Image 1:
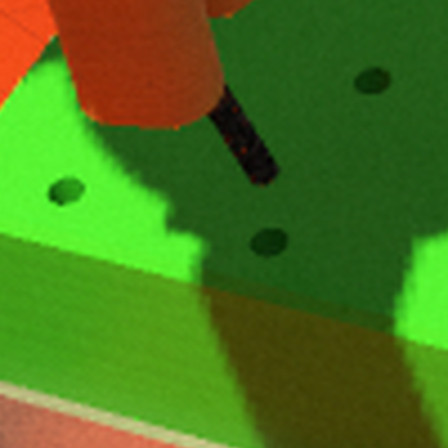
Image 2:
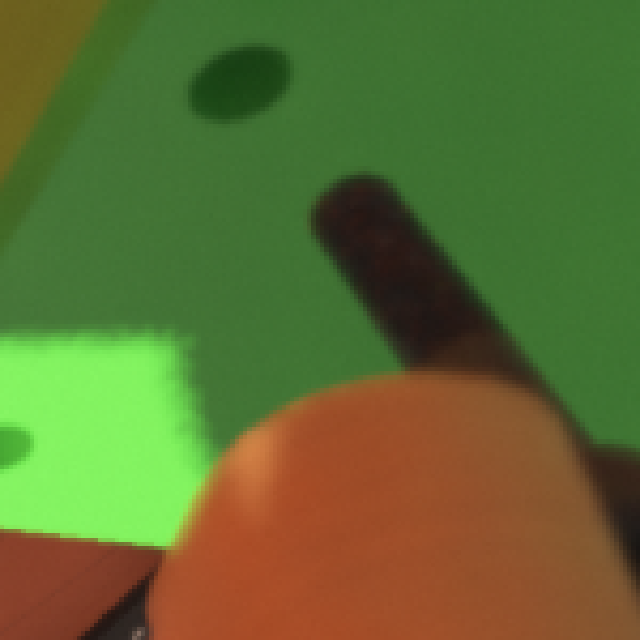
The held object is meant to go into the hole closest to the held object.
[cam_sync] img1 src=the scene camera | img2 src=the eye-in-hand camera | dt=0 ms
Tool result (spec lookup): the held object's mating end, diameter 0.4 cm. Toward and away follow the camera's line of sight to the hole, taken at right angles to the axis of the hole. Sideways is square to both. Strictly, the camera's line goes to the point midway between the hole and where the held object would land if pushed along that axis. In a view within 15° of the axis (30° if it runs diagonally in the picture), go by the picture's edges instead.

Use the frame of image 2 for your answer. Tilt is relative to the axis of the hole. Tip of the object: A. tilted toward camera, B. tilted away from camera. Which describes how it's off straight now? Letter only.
B
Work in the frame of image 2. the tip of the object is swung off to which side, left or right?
left
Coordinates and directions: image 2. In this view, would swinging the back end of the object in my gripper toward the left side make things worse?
No
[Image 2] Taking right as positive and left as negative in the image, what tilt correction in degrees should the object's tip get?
8°
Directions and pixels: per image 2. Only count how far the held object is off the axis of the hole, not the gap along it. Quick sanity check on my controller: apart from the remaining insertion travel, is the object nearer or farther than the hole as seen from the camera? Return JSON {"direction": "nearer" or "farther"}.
{"direction": "farther"}
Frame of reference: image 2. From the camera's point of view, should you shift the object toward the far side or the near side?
The near side
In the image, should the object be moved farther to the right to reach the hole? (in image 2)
No
